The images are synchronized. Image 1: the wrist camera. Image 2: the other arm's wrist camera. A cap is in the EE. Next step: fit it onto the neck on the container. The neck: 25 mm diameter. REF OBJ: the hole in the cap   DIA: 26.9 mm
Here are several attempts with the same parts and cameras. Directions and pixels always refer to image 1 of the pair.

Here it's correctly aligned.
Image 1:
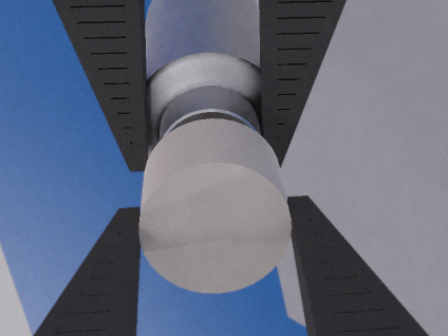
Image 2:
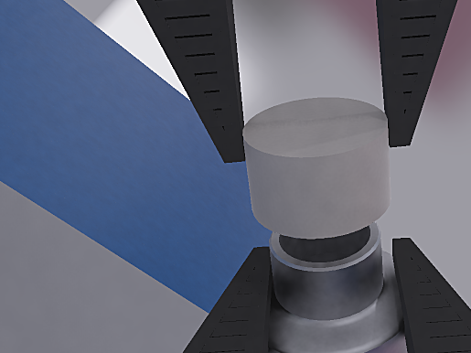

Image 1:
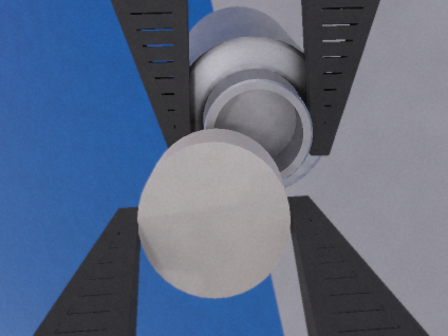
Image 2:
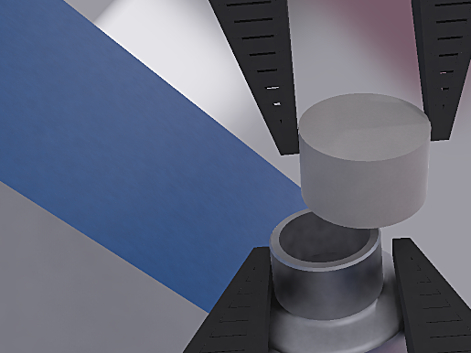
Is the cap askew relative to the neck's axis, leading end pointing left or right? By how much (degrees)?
Right, 2.0°
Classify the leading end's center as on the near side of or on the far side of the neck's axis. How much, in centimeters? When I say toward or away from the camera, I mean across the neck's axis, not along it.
Far side, 1.15 cm
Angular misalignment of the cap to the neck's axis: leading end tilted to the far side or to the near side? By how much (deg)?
Far side, 7.2°
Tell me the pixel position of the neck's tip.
[258, 133]
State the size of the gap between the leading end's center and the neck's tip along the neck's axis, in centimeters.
0.33 cm
